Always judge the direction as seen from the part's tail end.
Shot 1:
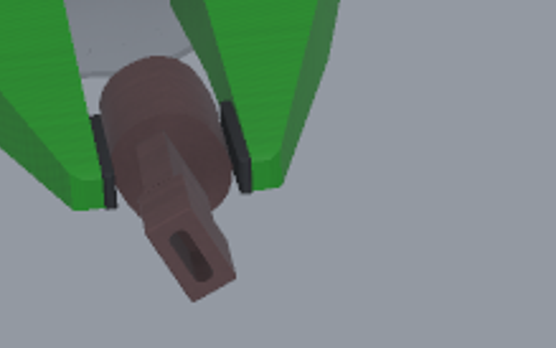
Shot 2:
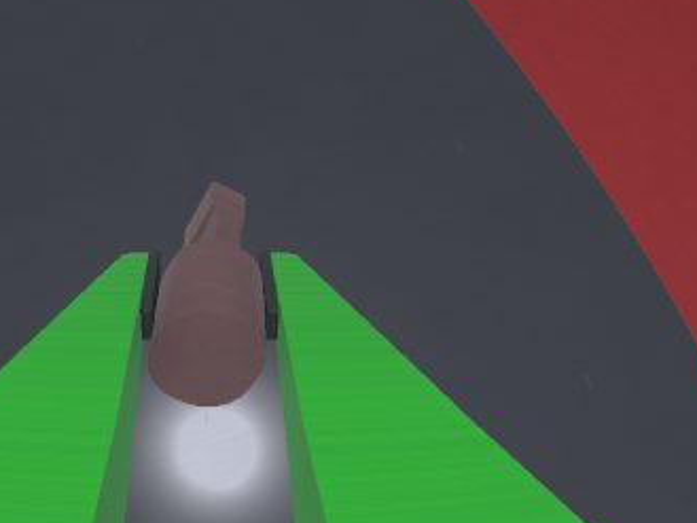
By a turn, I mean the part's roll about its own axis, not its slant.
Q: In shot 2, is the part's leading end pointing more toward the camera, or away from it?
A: Away
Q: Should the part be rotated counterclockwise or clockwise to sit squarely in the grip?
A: Counterclockwise
